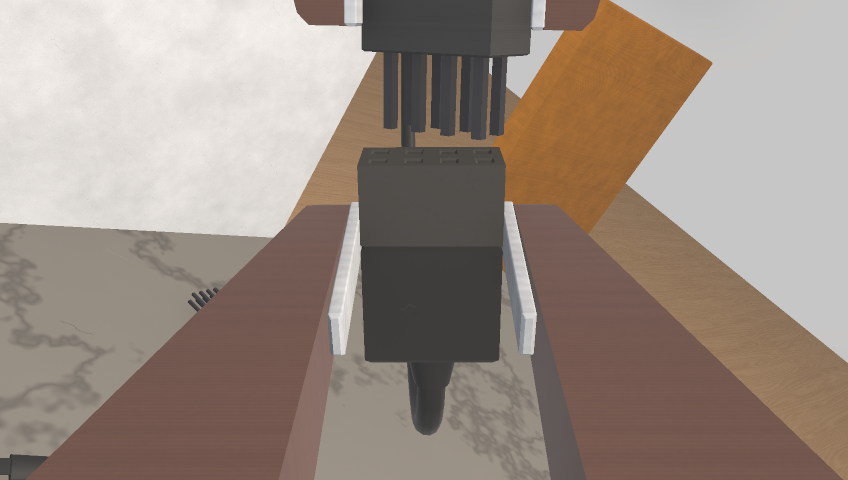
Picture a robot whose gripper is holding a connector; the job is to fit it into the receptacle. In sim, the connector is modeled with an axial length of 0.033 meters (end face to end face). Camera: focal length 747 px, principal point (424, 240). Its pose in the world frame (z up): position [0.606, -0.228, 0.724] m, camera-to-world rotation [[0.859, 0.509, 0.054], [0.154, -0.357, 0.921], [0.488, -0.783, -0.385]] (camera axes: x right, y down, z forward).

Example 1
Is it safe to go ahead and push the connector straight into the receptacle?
No. Swing the connector's rear end 4° to the near side, pivoting on its tip. Turn it 34° counterclockwise, as seen from its rear end. Move the connector 1.6 mm left and 1.7 mm to the near side. Then guide it straight in.
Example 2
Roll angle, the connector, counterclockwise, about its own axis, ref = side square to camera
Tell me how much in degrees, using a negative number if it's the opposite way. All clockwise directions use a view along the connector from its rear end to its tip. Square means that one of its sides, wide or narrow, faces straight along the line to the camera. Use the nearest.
-33
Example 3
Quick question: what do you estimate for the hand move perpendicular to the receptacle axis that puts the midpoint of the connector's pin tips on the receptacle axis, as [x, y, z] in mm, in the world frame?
[-1.2, -1.9, -0.7]
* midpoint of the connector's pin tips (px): (442, 131)
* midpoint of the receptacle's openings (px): (431, 155)
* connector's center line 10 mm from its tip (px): (444, 61)
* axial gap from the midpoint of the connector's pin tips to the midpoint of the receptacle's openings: 3.2 mm
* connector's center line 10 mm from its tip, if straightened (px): (442, 62)
